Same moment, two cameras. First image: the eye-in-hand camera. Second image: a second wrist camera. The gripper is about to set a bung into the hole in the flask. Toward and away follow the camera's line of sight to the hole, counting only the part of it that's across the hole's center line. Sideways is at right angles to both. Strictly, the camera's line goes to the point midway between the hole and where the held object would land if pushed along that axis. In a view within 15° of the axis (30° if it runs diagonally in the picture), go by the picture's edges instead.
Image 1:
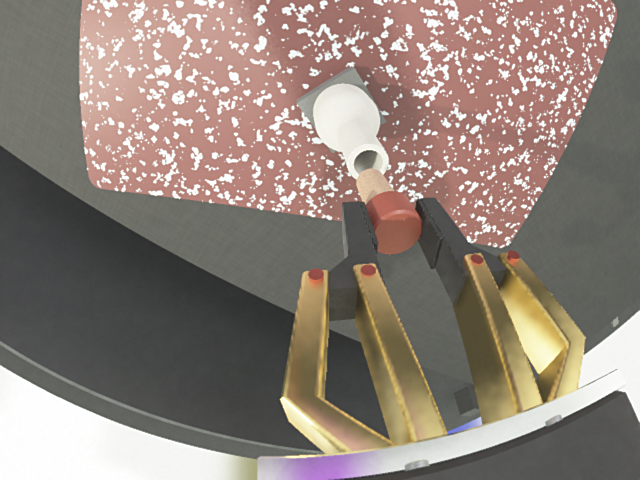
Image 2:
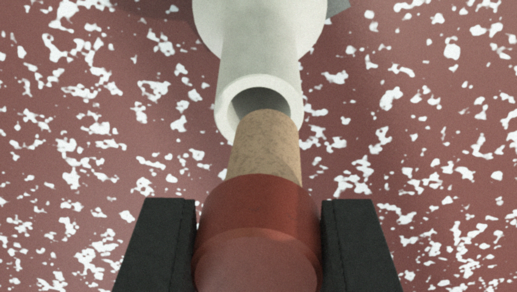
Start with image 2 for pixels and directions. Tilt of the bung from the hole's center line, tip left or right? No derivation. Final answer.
Right
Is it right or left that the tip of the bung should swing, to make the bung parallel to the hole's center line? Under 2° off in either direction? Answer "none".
Left
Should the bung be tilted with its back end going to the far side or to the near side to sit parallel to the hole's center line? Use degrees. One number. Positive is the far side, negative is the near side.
0
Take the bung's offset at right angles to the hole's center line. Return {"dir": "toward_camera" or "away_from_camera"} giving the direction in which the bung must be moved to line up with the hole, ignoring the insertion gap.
{"dir": "away_from_camera"}
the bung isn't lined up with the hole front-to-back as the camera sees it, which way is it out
forward, toward the camera
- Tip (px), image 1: (370, 181)
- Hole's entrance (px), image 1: (368, 163)
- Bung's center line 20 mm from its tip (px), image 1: (381, 202)
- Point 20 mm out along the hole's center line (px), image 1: (376, 181)
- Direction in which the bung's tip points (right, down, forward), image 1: [-0.12, -0.63, 0.77]
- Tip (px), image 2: (267, 136)
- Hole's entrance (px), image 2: (258, 114)
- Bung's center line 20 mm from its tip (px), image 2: (262, 192)
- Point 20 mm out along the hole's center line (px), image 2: (258, 162)
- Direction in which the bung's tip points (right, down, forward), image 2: [0.06, -0.57, 0.82]
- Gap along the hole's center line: 14.0 mm
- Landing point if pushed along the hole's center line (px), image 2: (266, 104)
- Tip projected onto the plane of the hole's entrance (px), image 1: (364, 168)
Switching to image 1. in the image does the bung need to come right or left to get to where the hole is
right
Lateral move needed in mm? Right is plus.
3.0 mm
